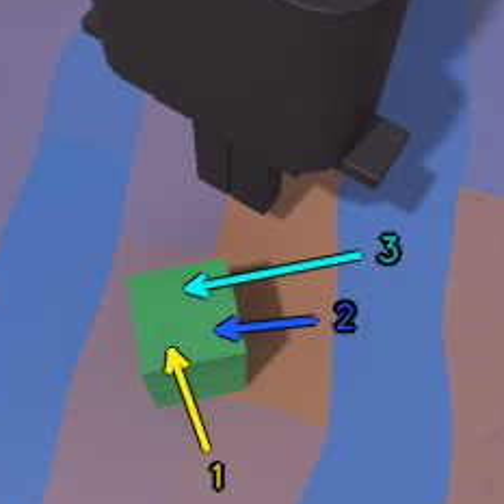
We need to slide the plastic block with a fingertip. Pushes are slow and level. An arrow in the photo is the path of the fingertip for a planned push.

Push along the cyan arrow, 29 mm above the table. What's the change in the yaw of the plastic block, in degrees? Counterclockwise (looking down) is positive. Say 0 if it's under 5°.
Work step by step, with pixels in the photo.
The push goes from (358, 255) to (187, 288).
In the photo, it goes mostly left.
The center of mass is at (189, 336). Projected to the push's height, it's at (187, 327).
The push's line passes above the center of mass.
Pushing left, above the center of mass, turns it counterclockwise.
Answer: 45
